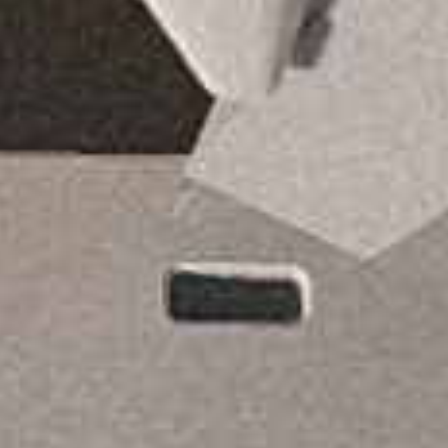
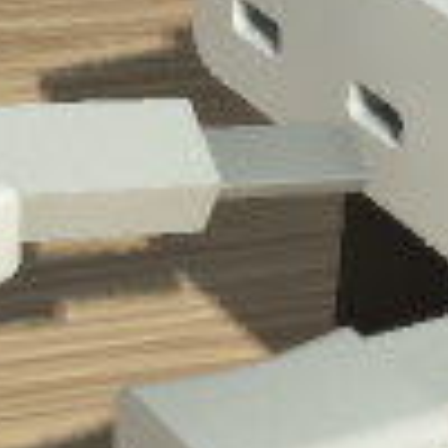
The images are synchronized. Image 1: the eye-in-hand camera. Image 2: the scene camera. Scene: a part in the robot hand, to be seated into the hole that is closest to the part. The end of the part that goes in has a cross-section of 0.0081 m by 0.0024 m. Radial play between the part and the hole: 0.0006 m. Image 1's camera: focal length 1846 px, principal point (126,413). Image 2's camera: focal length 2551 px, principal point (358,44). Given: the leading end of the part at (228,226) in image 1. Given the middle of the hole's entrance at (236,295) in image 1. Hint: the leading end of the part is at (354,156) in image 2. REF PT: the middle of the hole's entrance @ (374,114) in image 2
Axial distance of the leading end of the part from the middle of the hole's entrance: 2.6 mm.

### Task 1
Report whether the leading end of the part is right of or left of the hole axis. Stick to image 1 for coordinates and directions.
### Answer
Left
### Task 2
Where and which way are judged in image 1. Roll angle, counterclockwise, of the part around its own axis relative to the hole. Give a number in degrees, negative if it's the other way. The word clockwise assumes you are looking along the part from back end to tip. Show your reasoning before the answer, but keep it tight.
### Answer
Across its tip, its midline runs from (177,202) to (280,250)
Matched to the hole, that would run from (172,223) to (284,229)
So it's rolled about 22° clockwise
Final answer: -22
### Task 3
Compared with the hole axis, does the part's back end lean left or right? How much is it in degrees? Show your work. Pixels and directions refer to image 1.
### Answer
Tip at (228,226)
30 mm back along its center line: (360,106)
If it were straight, that would be at (276,50)
The difference has a component of 96.8 px right
At about 19.52 px/mm, that's 96.8 / 19.52 = 5.0 mm
Its back end leans asin(5.0 / 30) = 10° that way, so its tip points left
Final answer: Right, 10°
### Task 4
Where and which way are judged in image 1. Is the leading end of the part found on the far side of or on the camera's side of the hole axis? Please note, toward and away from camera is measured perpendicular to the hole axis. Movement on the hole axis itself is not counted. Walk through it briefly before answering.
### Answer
Image 1: tip at (228,226), hole at (236,295)
Image 2: tip at (354,156), hole at (374,114)
Let g be the gap along the axis, d the offset away from image 1's camera, and s the offset to the right in image 1
s ≈ -1.8 mm
In image 1 it looks 4.2 mm out along the axis: 0.28 g + 0.96 d + 0.03 s = 4.2
In image 2 it looks 3.0 mm out along the axis: 0.85 g + 0.38 d + 0.36 s = 3.0
Solving: g = 2.7 mm, d = 3.7 mm
Final answer: Far side
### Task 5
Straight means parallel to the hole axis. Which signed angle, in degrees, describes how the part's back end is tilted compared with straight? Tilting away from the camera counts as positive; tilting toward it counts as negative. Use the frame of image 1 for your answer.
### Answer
-3°
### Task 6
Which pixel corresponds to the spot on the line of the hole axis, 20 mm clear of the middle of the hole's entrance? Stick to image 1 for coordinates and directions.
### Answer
(266,203)
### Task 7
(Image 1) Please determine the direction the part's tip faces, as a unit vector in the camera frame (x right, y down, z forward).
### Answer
[-0.17, 0.11, 0.98]
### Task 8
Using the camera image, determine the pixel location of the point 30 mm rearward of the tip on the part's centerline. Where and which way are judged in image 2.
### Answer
(84,169)
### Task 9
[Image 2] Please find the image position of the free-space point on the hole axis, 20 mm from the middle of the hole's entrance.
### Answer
(209,150)
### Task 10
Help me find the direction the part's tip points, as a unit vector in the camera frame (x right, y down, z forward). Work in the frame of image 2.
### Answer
[0.90, -0.02, 0.44]
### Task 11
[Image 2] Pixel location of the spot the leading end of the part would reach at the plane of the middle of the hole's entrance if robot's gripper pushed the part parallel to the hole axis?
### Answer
(375,151)
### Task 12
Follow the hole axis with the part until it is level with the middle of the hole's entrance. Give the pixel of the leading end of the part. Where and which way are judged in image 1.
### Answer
(225,237)
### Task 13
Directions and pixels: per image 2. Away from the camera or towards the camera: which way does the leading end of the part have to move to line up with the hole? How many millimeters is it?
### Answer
Towards, 1.5 mm
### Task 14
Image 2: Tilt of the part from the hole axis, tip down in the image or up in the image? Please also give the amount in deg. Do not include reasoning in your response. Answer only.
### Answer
Down, 9°
